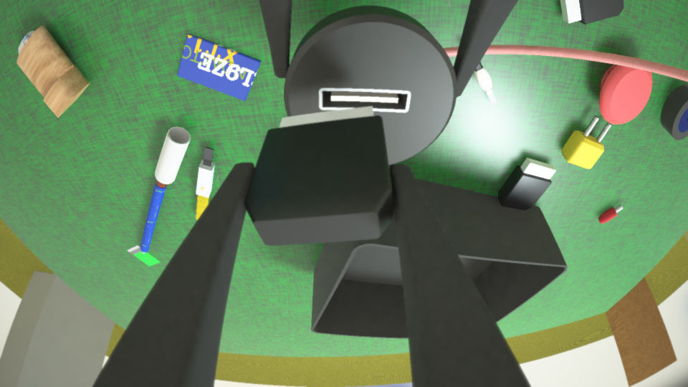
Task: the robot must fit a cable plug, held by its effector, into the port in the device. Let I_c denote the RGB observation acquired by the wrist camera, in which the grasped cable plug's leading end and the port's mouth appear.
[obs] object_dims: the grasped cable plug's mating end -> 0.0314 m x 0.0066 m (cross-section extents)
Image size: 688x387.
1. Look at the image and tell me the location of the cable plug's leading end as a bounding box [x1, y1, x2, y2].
[282, 105, 374, 132]
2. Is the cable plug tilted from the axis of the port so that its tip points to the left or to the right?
right
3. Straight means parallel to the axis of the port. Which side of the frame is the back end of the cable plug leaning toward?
Left
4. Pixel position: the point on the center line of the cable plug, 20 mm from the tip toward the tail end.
[324, 155]
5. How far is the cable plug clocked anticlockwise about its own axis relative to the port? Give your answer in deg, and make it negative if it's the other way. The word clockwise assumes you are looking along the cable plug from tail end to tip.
10.2
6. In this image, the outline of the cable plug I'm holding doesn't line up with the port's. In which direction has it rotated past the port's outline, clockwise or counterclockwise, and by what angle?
Counterclockwise, 10.2°.
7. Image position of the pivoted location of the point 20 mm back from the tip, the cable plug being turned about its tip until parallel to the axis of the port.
[325, 154]
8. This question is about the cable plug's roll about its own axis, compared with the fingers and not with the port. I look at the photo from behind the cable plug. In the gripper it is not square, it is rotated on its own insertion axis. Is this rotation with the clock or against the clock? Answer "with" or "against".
against
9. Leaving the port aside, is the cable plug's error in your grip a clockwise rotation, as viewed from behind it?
No
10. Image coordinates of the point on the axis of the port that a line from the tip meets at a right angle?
[366, 115]
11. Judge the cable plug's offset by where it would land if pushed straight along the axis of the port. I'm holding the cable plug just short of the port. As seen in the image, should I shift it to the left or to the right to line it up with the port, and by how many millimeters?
To the right, 13.4 mm
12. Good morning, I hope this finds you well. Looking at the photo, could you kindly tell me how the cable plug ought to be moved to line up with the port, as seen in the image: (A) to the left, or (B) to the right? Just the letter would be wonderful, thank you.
B
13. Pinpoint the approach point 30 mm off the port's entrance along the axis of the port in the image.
[370, 147]
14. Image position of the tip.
[328, 119]
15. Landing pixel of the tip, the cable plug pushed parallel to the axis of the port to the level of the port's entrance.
[329, 103]
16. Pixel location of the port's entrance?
[364, 100]
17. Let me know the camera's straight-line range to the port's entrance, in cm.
12.0 cm
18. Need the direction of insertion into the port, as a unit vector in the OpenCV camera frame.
[-0.01, -0.70, 0.71]
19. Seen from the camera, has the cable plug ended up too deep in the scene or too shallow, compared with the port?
Too deep
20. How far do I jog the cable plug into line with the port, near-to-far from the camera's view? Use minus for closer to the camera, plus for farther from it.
-1.1 mm
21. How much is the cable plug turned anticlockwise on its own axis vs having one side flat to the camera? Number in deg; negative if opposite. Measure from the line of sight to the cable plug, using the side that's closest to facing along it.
15.7
